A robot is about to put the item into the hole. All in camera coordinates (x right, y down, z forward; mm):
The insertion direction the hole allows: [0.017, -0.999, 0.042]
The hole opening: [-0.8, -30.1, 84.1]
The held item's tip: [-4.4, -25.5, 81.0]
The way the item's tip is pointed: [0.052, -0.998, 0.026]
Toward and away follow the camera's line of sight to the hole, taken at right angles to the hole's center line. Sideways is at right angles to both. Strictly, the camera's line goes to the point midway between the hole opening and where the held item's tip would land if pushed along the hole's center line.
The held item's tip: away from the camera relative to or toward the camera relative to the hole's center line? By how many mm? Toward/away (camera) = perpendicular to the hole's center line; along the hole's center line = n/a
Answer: 2.8 mm toward

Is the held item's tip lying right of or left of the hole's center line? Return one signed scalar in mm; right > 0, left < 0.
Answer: -3.7

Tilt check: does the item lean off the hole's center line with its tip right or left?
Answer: Right

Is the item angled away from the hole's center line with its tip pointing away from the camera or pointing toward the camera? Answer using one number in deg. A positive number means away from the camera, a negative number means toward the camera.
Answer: -1
